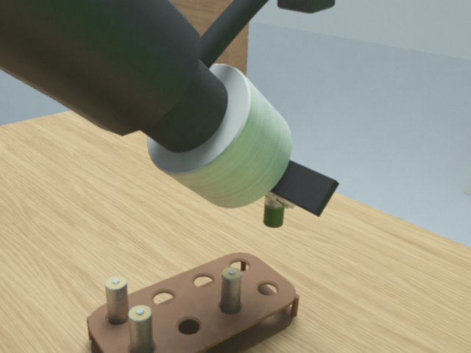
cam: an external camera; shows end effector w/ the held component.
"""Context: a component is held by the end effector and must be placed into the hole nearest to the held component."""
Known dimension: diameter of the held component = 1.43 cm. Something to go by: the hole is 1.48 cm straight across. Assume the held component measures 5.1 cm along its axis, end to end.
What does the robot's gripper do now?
It's lined up and straight, so guide it straight in.

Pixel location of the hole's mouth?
[267, 287]

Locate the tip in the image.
[273, 223]

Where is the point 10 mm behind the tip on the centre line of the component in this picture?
[274, 210]

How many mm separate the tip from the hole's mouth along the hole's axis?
57.7 mm

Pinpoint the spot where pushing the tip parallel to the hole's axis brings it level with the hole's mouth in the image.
[267, 287]

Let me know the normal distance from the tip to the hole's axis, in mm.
0.1
